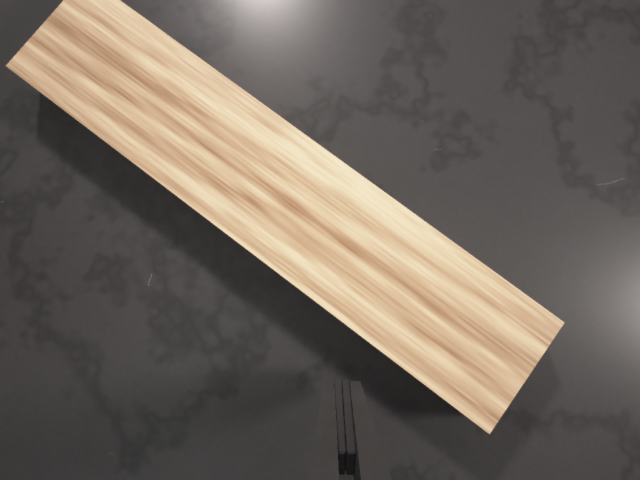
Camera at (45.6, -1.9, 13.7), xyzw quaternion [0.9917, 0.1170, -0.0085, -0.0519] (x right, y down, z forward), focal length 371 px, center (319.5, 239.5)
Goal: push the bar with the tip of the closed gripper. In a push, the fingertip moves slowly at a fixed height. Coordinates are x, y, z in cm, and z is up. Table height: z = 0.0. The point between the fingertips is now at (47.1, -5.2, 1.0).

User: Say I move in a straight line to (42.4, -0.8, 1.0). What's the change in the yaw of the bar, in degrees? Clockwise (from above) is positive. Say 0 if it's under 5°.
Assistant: 0

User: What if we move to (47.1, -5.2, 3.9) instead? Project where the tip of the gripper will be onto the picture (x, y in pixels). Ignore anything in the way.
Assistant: (347, 423)
